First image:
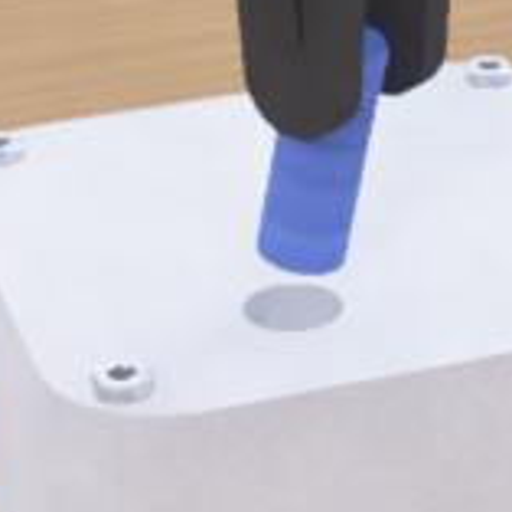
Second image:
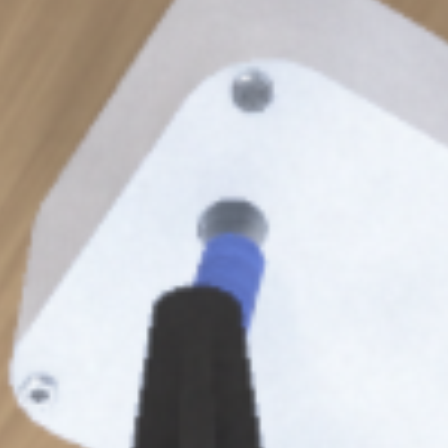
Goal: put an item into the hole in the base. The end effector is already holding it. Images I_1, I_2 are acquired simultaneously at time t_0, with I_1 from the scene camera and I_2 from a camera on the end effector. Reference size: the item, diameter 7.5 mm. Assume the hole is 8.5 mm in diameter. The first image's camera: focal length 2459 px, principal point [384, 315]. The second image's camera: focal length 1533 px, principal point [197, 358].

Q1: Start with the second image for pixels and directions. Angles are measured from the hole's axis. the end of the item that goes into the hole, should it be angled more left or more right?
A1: left
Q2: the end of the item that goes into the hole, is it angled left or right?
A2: right
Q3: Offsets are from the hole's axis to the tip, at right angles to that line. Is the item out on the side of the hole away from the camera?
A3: Yes
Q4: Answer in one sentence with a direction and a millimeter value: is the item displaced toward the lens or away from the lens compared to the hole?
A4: It is displaced 1.3 mm away from the lens.
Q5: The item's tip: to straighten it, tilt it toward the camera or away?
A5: Away, by 4°.
